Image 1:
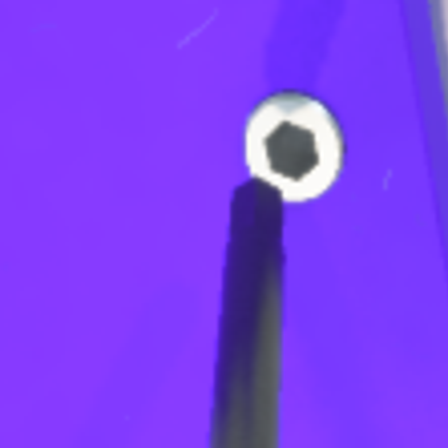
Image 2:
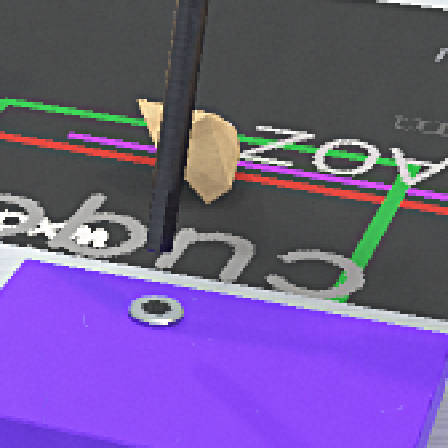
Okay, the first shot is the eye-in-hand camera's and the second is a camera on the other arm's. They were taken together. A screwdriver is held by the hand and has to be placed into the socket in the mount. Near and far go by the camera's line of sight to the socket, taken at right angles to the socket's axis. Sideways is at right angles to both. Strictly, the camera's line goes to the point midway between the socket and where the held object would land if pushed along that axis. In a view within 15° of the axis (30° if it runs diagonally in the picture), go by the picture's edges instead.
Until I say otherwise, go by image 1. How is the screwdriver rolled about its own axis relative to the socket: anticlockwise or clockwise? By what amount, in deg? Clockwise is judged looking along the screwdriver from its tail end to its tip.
clockwise, 13°
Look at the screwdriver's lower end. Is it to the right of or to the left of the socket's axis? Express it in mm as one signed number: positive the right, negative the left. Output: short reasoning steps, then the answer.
Tip at [258, 203], socket at [291, 151]
Gap along the axis ≈ 10.4 mm
Pushed straight in, it lands at [284, 151]
Its miss has a component of 6.3 px to the left
Scale that way ≈ 12.32 px/mm
Offset = 6.3 / 12.32 = 0.5 mm
Final answer: -0.5
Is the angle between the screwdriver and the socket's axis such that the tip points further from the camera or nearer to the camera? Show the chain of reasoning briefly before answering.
Tip at [258, 203]
30 mm back along its center line: [247, 378]
If it were straight, that would be at [165, 384]
The difference has a component of 42.9 px nearer to the camera
At about 12.87 px/mm, that's 42.9 / 12.87 = 3.3 mm
Its tail end leans asin(3.3 / 30) = 6° that way, so its tip points further from the camera
Final answer: further
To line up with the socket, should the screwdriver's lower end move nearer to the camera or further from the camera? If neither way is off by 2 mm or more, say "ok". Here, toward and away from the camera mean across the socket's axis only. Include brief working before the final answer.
Image 1: tip at [258, 203], socket at [291, 151]
Image 2: tip at [158, 250], socket at [156, 307]
Let g be the gap along the axis, d the offset away from image 1's camera, and s the offset to the right in image 1
s ≈ -0.5 mm
In image 1 it looks 4.6 mm out along the axis: 0.42 g + 0.91 d = 4.6
In image 2 it looks 8.8 mm out along the axis: 0.88 g - 0.39 d + 0.27 s = 8.8
Solving: g = 10.3 mm, d = 0.3 mm
Final answer: ok
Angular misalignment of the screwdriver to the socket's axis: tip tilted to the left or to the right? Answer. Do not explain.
left
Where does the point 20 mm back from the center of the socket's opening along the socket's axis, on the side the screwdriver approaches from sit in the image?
[238, 256]
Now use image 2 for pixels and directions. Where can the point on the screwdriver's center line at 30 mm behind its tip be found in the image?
[185, 54]
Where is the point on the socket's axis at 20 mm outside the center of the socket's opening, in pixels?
[164, 191]
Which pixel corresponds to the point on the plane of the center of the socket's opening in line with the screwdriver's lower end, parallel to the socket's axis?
[154, 309]
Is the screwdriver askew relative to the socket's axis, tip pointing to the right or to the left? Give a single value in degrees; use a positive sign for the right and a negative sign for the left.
-4
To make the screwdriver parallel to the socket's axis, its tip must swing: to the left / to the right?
right
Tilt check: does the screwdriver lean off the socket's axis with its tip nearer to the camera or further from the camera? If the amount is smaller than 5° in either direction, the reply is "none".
nearer
